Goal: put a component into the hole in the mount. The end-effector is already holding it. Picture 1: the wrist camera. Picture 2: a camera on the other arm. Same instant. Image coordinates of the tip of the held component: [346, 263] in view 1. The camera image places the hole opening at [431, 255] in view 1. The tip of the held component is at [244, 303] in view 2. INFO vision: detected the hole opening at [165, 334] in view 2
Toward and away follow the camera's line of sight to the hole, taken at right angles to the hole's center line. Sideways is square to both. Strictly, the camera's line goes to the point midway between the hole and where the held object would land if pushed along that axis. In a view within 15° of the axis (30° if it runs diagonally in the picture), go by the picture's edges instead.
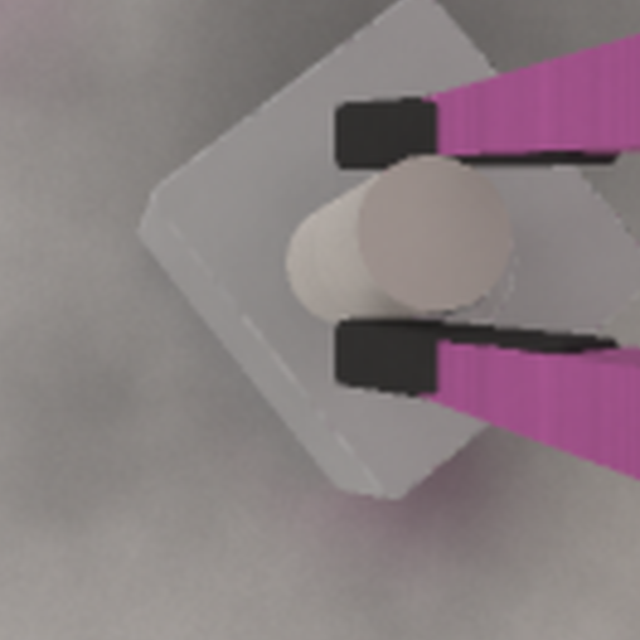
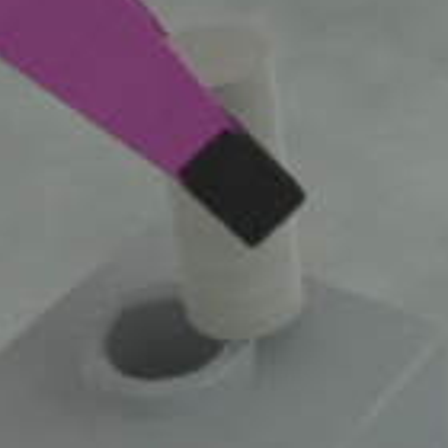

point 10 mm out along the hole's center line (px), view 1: [453, 244]
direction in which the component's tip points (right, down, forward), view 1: [-0.07, 0.13, 0.99]
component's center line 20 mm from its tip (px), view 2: [226, 186]
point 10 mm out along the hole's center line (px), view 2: [155, 279]
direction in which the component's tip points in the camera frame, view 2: [0.05, 0.84, 0.54]
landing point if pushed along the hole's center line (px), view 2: [245, 306]
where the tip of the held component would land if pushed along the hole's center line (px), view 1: [345, 264]
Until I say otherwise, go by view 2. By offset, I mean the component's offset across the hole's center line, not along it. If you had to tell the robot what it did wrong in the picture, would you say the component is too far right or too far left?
I'd say it's too far right.
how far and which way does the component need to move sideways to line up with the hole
11.6 mm left
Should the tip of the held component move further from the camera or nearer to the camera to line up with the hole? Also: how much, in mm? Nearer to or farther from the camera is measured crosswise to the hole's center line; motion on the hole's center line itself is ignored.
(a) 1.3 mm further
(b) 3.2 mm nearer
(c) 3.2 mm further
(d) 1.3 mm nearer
b
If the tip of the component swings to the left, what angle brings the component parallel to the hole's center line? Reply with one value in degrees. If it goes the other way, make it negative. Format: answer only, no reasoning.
1
